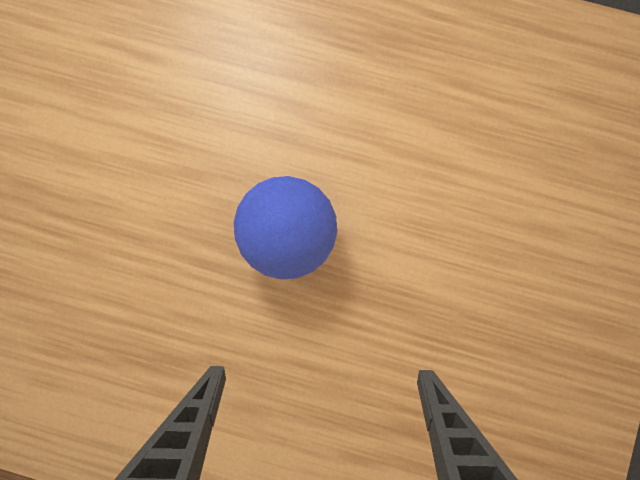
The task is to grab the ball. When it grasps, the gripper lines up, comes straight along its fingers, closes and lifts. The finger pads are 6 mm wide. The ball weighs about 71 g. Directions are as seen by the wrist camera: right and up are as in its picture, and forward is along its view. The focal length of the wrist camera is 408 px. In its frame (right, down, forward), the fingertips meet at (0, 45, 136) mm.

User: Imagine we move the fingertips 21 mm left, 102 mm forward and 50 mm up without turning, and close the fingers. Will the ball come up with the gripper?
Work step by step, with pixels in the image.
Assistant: Open fingertips: (229, 230) and (339, 232)
Their height above the table: 36 mm
Way in: clear.
The fingers overlap it by 25 mm from their tips.
Width at the pads: 58 mm
Once gripped, the pads press on it about 15° from head-on.
Weight: about 71 g
Center of mass: (285, 227)
The pads can hold that.
Answer: Yes.

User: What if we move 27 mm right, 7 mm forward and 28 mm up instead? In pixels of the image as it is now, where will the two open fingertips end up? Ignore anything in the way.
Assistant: (306, 287) and (490, 290)

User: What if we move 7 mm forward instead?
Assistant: (229, 366) and (413, 370)

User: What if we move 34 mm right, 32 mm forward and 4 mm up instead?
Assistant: (324, 336) and (480, 339)

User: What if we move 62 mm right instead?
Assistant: (410, 372) and (604, 376)

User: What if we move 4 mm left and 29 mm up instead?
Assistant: (214, 284) and (406, 287)

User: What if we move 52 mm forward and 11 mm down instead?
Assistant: (251, 360) and (390, 363)

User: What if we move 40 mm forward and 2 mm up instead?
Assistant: (246, 338) and (395, 341)

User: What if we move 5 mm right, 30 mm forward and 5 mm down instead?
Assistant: (255, 361) and (413, 364)
